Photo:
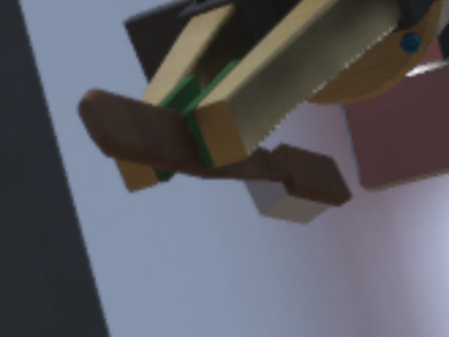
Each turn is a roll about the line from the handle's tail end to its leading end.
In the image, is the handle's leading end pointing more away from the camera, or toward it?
toward
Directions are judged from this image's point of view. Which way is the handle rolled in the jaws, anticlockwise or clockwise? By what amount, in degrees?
anticlockwise, 19°
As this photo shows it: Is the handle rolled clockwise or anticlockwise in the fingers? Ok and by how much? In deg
anticlockwise, 19°
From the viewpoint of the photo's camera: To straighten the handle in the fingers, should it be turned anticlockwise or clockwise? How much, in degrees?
clockwise, 19°
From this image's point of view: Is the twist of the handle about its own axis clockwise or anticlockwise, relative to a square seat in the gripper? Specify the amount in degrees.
anticlockwise, 19°
